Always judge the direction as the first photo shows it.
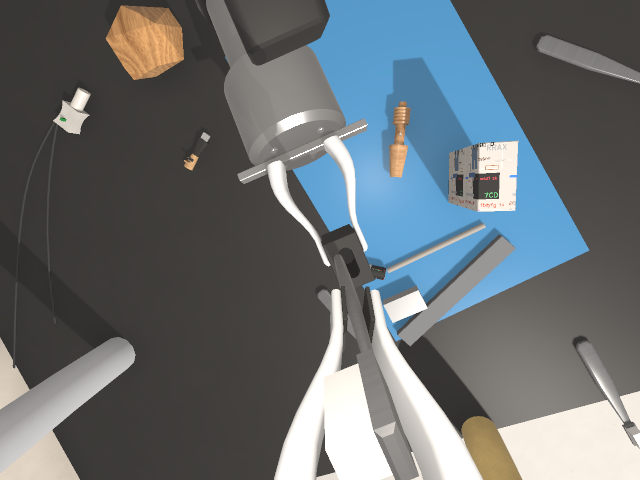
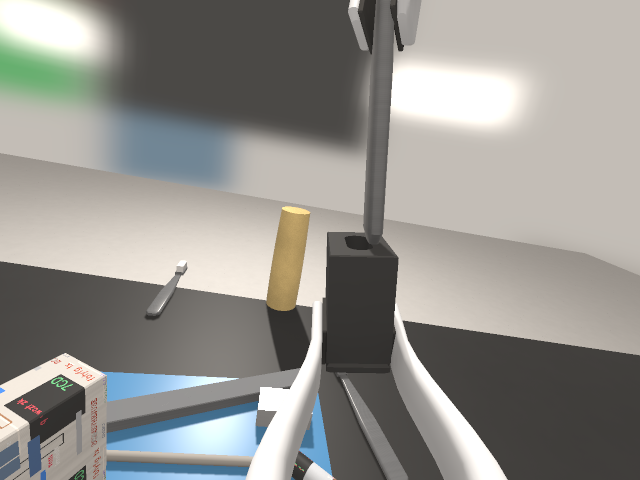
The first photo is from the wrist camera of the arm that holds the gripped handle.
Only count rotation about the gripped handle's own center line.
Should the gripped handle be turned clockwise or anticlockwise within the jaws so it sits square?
Clockwise
